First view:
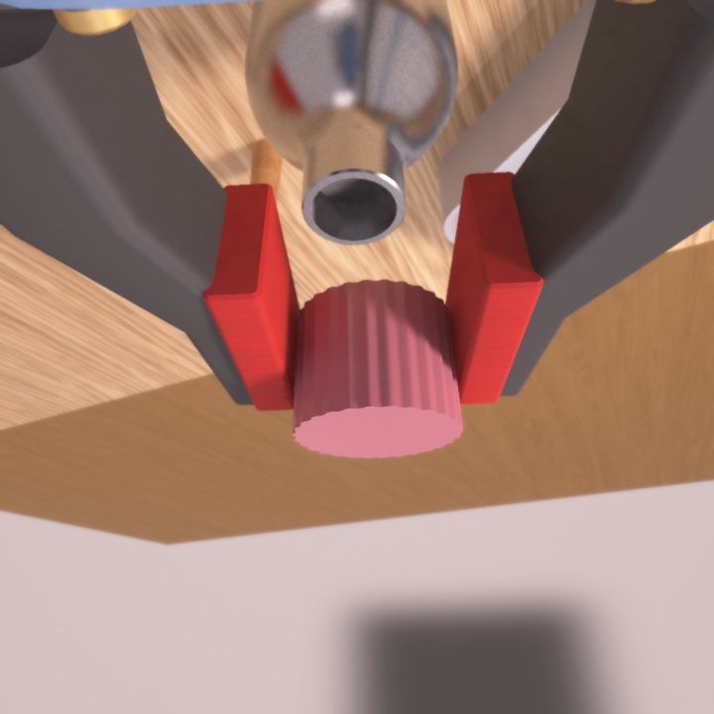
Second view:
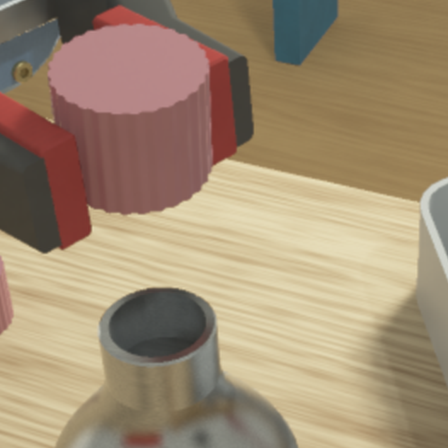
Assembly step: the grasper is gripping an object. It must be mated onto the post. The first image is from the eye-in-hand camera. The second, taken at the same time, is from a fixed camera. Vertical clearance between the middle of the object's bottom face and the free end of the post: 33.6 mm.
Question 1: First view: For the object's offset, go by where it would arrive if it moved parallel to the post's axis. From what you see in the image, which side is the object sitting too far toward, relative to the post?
The right
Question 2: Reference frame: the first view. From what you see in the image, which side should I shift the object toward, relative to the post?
The left
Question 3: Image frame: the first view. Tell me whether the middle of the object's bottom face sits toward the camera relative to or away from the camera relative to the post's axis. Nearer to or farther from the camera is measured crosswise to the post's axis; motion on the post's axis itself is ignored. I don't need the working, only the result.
toward
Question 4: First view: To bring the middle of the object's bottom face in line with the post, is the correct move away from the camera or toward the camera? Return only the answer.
away
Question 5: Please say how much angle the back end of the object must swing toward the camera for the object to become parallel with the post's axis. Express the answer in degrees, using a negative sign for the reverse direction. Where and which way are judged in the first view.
3
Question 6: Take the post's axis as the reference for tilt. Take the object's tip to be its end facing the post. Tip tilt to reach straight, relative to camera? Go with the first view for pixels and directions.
3° away from the camera.
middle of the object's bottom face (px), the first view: (373, 322)
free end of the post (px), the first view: (354, 211)
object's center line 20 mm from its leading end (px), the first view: (377, 424)
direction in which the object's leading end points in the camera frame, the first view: [-0.02, -0.90, 0.44]
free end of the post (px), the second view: (157, 323)
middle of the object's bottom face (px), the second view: (136, 166)
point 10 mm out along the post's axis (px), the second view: (152, 285)
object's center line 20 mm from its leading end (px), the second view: (129, 76)
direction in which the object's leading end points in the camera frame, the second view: [0.00, 0.73, 0.69]
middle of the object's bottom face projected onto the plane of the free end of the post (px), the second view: (152, 303)
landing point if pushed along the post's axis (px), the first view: (368, 192)
